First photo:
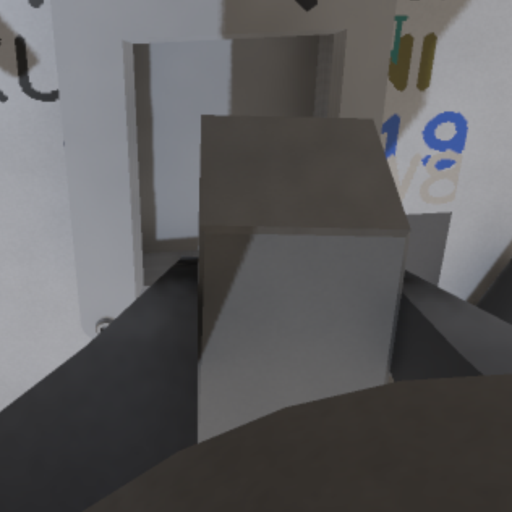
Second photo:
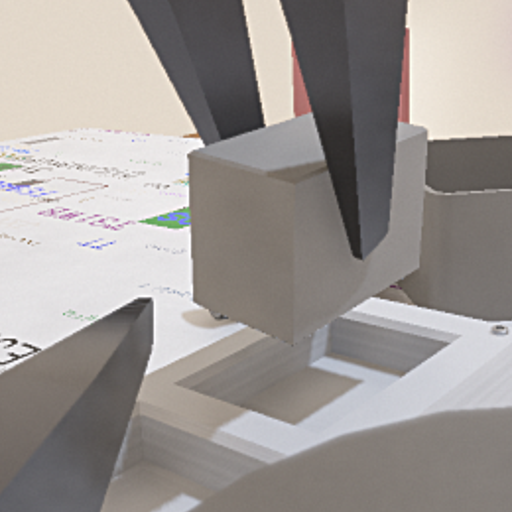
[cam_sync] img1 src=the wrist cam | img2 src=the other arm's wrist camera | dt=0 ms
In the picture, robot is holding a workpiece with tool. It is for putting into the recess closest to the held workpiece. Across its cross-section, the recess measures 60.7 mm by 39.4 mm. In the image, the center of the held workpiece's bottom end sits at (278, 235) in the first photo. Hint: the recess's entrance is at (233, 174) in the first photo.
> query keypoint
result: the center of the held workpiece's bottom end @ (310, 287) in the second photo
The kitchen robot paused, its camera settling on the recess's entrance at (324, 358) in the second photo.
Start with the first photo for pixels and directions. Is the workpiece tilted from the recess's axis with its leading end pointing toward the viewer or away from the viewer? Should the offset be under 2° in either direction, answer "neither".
away
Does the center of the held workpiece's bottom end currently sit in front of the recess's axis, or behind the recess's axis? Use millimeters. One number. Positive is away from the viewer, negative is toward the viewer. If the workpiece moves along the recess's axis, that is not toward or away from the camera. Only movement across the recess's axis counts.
5.5
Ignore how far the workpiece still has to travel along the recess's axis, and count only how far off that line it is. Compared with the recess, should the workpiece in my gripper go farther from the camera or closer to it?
It should go closer to the camera.
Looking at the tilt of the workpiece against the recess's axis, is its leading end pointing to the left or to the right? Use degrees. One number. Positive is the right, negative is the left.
5
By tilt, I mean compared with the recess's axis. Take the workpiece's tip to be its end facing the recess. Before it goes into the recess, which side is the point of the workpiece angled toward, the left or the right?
It's angled toward the right.
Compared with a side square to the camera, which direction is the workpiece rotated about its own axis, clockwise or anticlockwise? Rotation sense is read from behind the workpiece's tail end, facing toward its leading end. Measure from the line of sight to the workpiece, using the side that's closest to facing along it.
clockwise
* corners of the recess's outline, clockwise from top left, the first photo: (133, 48), (336, 38), (316, 279), (144, 291)
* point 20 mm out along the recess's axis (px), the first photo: (247, 231)
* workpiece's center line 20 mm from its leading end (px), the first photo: (285, 295)
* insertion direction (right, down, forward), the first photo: [-0.12, -0.54, 0.83]
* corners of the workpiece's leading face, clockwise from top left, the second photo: (198, 305), (324, 241), (414, 270), (292, 345)
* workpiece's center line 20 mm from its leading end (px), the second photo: (312, 214)
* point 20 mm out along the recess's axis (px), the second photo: (322, 283)
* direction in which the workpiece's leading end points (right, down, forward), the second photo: [0.00, 0.93, 0.37]
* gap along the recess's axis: 16.6 mm
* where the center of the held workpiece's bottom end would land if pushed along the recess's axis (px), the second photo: (312, 347)
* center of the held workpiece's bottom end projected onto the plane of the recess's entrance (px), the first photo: (264, 187)
